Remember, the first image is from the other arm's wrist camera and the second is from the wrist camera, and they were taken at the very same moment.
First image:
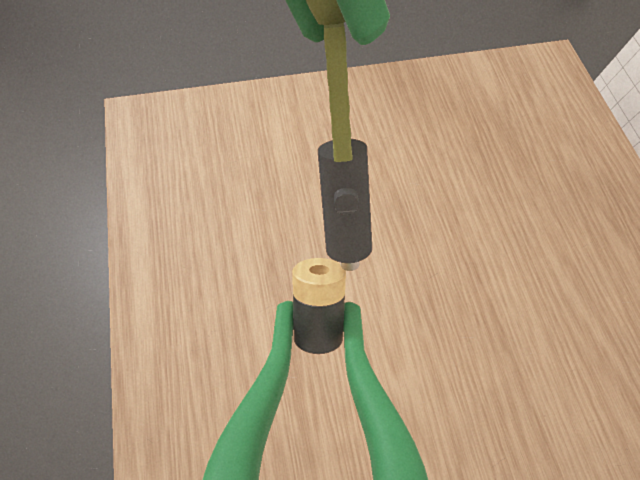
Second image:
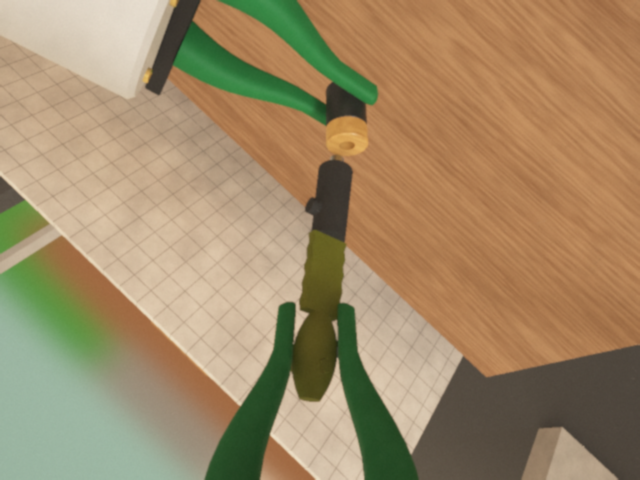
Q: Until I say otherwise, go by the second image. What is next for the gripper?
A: Tilt the grasped fitting's back end 6 deg right and 12 deg to the far side, pivoting on its tip. Shift the grasped fitting 4 mm right and 8 mm to the near side. Then push it straight in.
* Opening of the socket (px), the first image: (319, 269)
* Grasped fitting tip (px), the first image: (350, 265)
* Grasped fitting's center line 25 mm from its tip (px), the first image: (344, 188)
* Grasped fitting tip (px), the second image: (336, 159)
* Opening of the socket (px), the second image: (347, 145)
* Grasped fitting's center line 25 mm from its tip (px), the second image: (330, 213)
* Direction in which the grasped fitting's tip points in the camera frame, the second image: [0.11, -0.85, 0.51]
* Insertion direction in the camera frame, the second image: [0.00, -0.94, 0.33]
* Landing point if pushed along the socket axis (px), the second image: (336, 157)
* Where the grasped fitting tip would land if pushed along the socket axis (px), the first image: (350, 267)
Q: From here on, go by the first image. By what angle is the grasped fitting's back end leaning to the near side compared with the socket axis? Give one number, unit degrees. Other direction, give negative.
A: 12
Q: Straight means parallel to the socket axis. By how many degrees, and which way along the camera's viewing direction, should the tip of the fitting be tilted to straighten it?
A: 12° toward the camera
